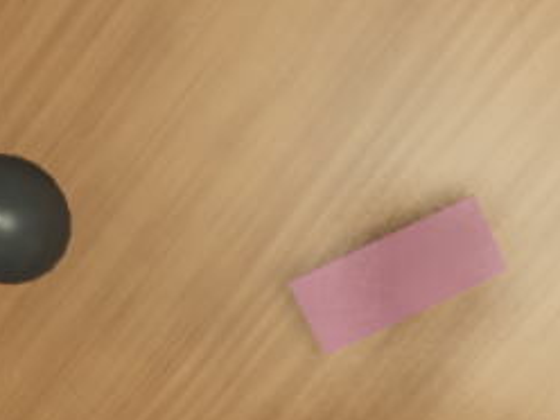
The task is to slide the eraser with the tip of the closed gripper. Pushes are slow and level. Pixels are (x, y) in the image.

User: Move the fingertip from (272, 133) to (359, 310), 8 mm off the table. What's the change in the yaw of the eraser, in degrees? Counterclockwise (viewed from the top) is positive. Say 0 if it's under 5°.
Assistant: 39
